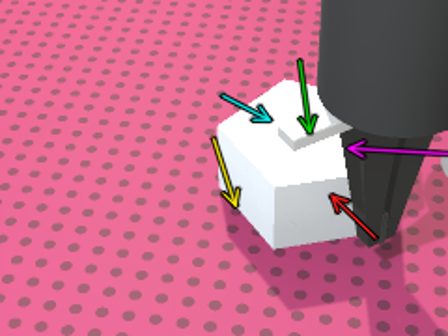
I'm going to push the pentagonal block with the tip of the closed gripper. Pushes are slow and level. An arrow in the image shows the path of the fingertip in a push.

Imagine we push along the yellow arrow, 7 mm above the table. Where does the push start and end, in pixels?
From [213, 138] to [235, 205]

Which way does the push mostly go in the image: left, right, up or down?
down

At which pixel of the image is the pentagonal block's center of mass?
[306, 162]

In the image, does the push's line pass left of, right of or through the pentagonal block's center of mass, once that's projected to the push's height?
Left of it

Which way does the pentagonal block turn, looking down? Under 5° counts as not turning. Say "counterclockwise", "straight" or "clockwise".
counterclockwise
